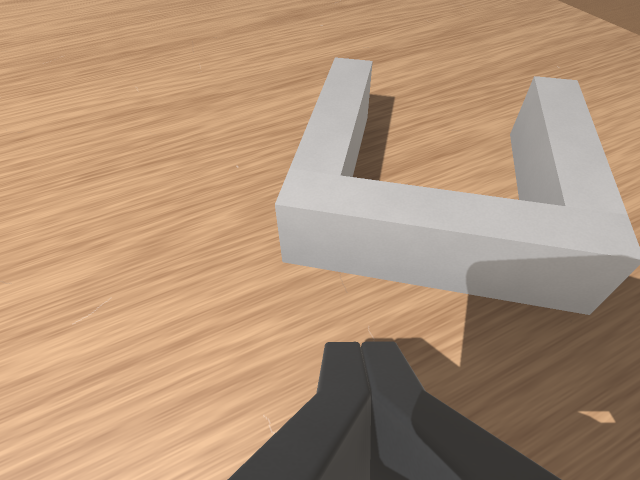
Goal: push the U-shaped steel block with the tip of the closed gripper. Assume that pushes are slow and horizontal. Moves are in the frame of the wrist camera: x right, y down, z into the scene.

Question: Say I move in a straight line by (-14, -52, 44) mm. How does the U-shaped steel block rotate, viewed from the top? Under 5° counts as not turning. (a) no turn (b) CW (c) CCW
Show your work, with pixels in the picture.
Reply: The push goes from (360, 382) to (311, 202).
In the picture, it goes mostly up.
The center of mass is at (440, 182).
The push's line passes left of the center of mass.
Pushing up, left of the center of mass, turns it clockwise.
Answer: b

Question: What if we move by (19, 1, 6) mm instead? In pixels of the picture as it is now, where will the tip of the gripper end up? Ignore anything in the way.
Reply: (425, 380)
